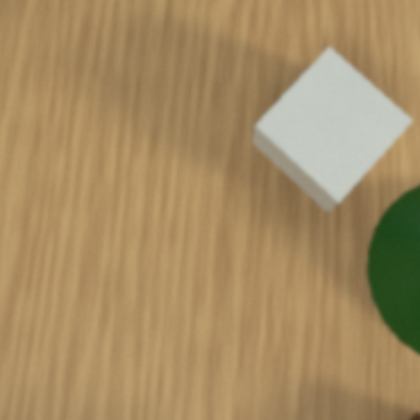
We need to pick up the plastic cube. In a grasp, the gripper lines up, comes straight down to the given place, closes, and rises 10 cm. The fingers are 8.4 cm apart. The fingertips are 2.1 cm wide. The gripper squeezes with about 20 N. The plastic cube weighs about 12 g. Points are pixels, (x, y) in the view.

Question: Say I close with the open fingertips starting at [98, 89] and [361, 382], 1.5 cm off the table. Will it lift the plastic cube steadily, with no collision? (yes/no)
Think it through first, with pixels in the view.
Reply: Way in: clear.
Between the pads: nothing. They close 0.9 cm to the side of it.
Answer: no
